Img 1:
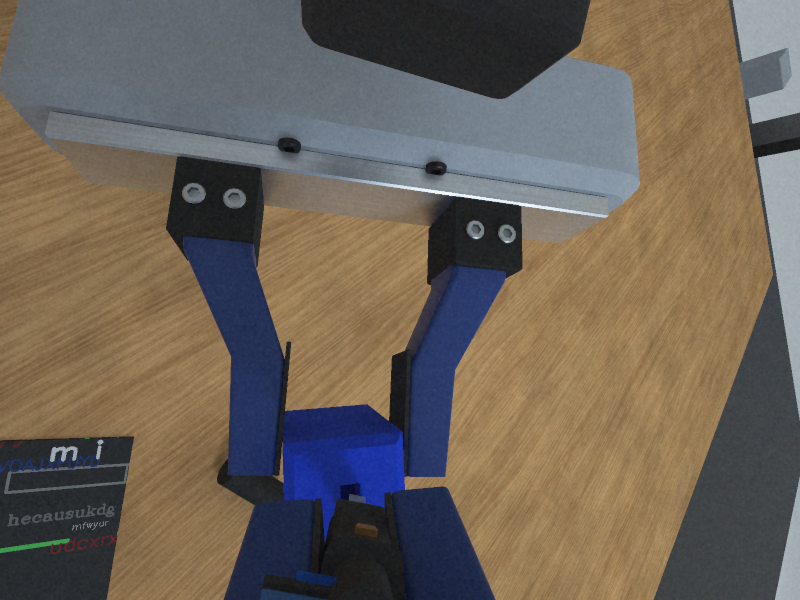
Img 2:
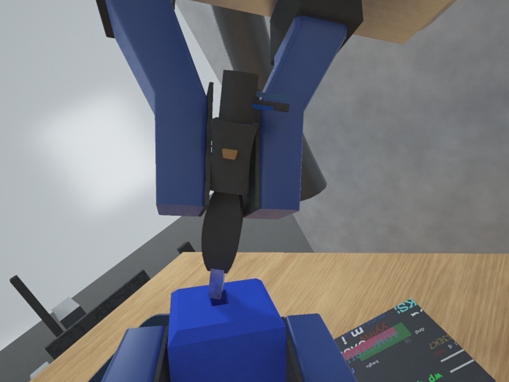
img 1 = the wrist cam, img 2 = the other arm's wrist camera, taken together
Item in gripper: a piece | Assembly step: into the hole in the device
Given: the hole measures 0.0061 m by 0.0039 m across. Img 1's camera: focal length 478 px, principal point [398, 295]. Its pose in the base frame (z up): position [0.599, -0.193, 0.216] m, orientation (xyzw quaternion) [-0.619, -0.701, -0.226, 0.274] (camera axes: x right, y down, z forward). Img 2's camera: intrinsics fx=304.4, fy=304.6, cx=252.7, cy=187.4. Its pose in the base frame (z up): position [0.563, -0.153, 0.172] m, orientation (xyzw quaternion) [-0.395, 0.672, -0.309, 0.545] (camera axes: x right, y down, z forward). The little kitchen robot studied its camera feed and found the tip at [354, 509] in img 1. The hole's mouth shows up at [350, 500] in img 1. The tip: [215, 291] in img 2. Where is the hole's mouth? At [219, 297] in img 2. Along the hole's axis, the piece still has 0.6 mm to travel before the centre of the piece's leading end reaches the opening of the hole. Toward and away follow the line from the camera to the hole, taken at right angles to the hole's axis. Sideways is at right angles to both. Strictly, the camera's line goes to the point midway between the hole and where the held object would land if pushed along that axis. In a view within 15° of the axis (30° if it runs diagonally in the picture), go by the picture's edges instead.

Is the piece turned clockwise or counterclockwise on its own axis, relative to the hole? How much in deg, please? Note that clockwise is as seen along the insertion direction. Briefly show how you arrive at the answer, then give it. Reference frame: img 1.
Across its tip, its midline runs from [346, 508] to [362, 510]
Matched to the hole, that would run from [346, 510] to [362, 508]
So it's rolled about 15° clockwise
Answer: 15° clockwise
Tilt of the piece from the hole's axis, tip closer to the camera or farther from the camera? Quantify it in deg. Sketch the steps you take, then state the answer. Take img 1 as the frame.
Tip at [354, 509]
30 mm back along its center line: [357, 559]
If it were straight, that would be at [388, 587]
The difference has a component of 38.4 px closer to the camera
At about 7.27 px/mm, that's 38.4 / 7.27 = 5.3 mm
Its rear end leans asin(5.3 / 30) = 10° that way, so its tip points farther from the camera
Answer: 10° farther
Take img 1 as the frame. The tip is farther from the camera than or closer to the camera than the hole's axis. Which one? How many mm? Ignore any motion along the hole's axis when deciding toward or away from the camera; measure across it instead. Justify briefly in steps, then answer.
Img 1: tip at [354, 509], hole at [350, 500]
Img 2: tip at [215, 291], hole at [219, 297]
Let g be the gap along the axis, d the offset away from img 1's camera, and s the offset to the right in img 1
s ≈ 0.0 mm
In img 1 it looks 1.8 mm out along the axis: 0.35 g + 0.94 d = 1.8
In img 2 it looks 1.3 mm out along the axis: 0.86 g + 0.46 d - 0.23 s = 1.3
Solving: g = 0.6 mm, d = 1.7 mm
Answer: 1.7 mm farther
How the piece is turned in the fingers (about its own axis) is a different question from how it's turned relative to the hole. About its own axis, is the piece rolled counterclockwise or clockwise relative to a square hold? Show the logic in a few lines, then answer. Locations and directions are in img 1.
Across its tip, its midline runs from [346, 508] to [362, 510]
Square in the fingers, that would run from [346, 510] to [362, 508]
So it's rolled about 15° clockwise
Answer: clockwise
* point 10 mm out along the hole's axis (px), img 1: [359, 519]
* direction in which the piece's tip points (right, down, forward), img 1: [-0.10, 0.21, 0.97]
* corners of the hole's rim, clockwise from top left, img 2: [209, 291], [225, 289], [228, 303], [212, 305]
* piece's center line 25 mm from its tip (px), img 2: [226, 195]
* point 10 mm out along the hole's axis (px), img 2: [216, 258]
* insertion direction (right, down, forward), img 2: [0.03, 0.98, 0.20]
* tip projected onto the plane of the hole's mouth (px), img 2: [215, 294]
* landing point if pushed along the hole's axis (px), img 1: [354, 508]
